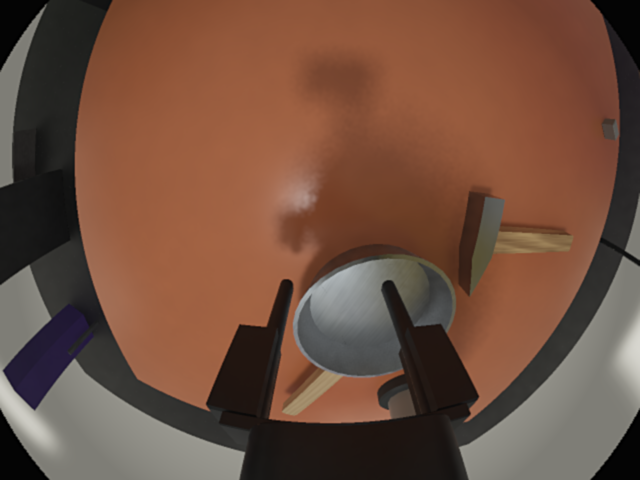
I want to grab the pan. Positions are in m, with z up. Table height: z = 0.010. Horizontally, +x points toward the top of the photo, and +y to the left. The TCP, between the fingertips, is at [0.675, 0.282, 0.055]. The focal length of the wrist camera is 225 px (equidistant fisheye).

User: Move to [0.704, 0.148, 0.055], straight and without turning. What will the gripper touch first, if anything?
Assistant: Nothing

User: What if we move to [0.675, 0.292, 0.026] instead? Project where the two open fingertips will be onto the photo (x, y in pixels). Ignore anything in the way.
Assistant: [286, 266] and [362, 267]

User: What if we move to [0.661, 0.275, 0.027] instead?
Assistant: [307, 282] and [380, 282]

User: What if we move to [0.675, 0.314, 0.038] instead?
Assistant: [256, 272] and [335, 274]

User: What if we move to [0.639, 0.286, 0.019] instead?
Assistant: [296, 297] and [363, 298]
